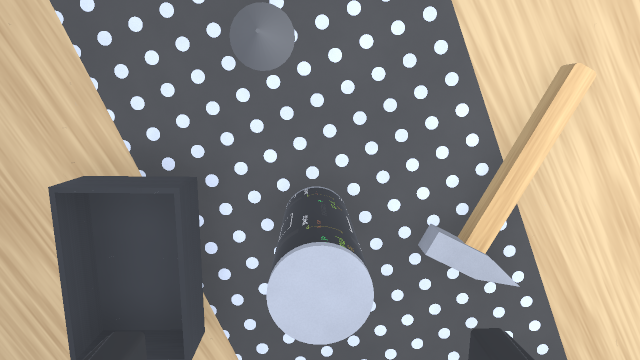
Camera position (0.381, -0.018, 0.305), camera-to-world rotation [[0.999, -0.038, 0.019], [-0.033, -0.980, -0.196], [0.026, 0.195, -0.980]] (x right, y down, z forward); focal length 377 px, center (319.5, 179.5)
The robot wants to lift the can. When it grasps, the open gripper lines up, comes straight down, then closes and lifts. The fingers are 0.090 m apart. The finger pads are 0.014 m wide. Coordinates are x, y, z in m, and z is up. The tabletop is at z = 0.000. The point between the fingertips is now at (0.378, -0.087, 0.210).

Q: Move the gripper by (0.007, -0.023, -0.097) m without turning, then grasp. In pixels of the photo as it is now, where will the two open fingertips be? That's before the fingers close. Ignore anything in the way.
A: (240, 277) and (405, 276)

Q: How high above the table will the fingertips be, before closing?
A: 0.114 m

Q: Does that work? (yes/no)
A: yes

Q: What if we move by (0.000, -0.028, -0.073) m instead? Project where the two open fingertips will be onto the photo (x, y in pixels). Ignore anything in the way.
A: (217, 308) and (403, 307)

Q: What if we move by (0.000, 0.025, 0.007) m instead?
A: (122, 286) and (484, 284)
